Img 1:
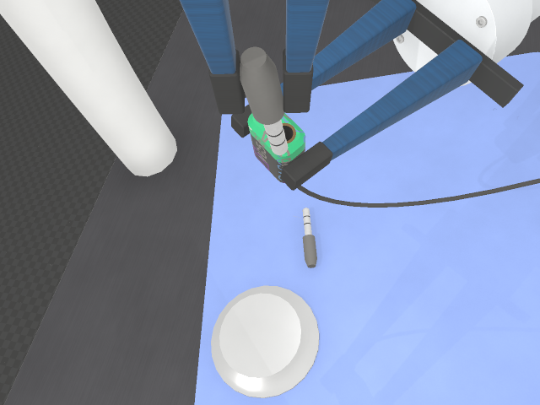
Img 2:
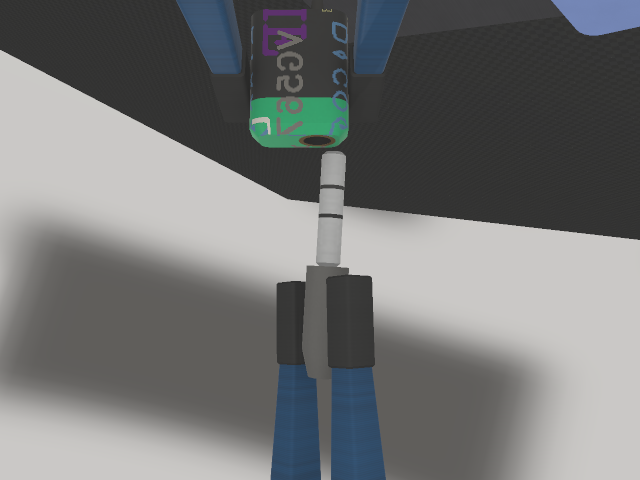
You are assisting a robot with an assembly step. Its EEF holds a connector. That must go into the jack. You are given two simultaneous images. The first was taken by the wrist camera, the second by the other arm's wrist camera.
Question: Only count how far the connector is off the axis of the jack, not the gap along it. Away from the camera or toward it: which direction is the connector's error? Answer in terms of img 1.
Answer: Toward the camera.
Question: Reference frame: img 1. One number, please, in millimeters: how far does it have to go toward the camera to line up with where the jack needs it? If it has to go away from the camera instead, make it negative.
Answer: -7.2 mm
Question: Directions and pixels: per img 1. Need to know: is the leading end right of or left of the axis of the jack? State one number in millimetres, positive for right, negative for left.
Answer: -2.1
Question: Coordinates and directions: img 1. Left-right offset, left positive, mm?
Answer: 2.1 mm
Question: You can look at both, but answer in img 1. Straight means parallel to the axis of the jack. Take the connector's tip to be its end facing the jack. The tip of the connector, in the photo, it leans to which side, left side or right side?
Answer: right
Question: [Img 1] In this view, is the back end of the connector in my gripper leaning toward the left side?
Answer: Yes
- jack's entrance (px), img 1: (284,133)
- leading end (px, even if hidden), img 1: (280,148)
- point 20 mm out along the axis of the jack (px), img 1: (282,107)
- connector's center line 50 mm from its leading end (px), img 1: (258,75)
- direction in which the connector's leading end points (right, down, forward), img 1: [0.15, 0.32, 0.94]
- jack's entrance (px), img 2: (317,140)
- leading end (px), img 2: (334,152)
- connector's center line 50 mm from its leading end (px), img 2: (323,344)
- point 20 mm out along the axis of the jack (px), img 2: (317,218)
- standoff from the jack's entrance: 1.3 mm
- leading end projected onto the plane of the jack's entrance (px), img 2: (334,147)
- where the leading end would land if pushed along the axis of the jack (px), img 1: (280,150)
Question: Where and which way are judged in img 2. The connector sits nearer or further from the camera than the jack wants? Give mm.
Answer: Further, 6.1 mm.
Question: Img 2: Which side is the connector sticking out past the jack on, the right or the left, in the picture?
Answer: right
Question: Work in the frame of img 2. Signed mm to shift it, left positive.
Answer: 4.4 mm
